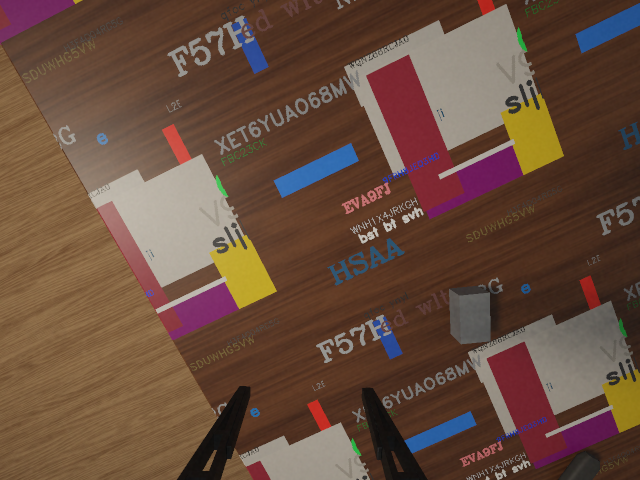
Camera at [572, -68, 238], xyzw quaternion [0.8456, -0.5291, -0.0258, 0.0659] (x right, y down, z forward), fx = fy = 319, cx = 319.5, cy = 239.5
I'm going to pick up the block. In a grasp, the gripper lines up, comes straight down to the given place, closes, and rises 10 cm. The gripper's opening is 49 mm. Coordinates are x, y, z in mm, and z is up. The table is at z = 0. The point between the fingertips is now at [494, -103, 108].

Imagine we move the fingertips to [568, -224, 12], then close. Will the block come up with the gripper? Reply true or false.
false
